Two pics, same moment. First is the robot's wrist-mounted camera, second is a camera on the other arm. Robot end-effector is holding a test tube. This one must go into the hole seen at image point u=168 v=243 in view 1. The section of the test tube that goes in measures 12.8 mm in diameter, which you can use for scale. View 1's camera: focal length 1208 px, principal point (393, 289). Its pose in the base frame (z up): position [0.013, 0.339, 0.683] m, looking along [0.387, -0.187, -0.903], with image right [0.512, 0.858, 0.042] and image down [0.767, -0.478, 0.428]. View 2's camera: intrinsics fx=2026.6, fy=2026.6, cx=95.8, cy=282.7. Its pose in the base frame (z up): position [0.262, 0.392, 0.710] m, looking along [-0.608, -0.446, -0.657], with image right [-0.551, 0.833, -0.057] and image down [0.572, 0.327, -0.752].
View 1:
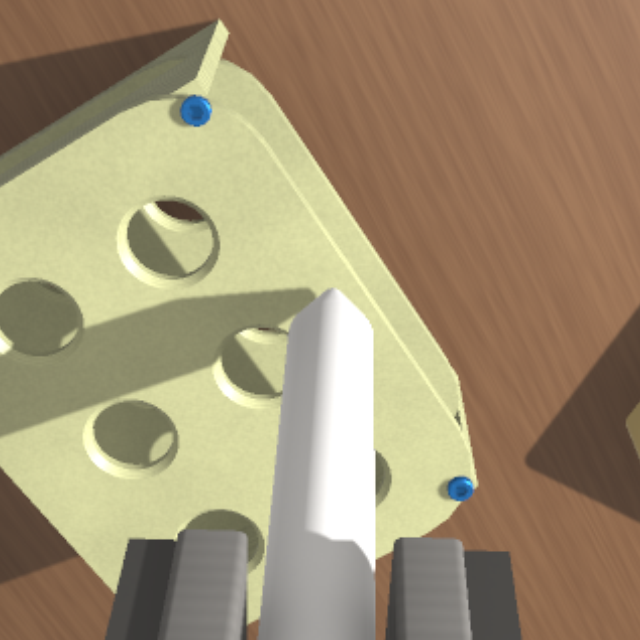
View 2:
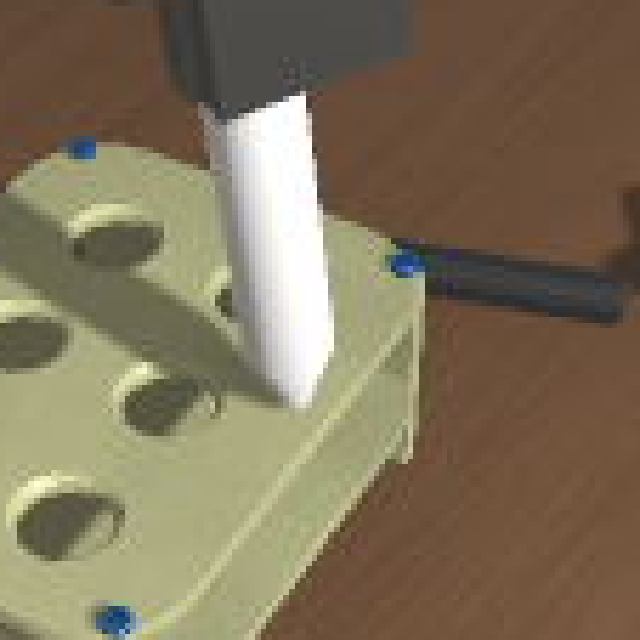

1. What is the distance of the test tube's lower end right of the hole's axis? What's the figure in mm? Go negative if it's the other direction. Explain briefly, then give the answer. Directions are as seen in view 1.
Tip at (332, 296), hole at (168, 243)
Gap along the axis ≈ 2.8 mm
Pushed straight in, it lands at (332, 289)
Its miss has a component of 169.4 px right
Scale that way ≈ 6.33 px/mm
Offset = 169.4 / 6.33 = 26.8 mm
Final answer: 26.8
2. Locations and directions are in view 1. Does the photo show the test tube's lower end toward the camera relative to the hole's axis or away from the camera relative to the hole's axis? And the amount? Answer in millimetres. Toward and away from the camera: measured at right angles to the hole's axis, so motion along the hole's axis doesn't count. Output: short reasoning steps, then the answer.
View 1: tip at (332, 296), hole at (168, 243)
View 2: tip at (296, 401), hole at (260, 291)
Let g be the gap along the axis, d the offset away from view 1's camera, and s the offset to the right in view 1
s ≈ 26.8 mm
In view 1 it looks 0.2 mm out along the axis: 0.41 g + 0.9 d - 0.15 s = 0.2
In view 2 it looks -15.5 mm out along the axis: 0.75 g - 0.2 d - 0.63 s = -15.5
Solving: g = 2.8 mm, d = 3.4 mm
Final answer: Away, 3.4 mm
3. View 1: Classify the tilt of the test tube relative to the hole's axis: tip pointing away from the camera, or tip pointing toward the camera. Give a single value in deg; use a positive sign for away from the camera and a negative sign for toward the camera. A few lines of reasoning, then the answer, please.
Tip at (332, 296)
50 mm back along its center line: (322, 510)
If it were straight, that would be at (330, 474)
The difference has a component of 38.5 px away from the camera
At about 6.81 px/mm, that's 38.5 / 6.81 = 5.7 mm
Its rear end leans asin(5.7 / 50) = 7° that way, so its tip points toward the camera
Final answer: -7
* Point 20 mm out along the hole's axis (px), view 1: (150, 298)
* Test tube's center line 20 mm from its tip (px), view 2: (281, 299)
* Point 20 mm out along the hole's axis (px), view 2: (259, 187)
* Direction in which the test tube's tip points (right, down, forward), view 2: [0.17, 0.72, 0.67]
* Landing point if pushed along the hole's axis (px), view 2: (296, 415)
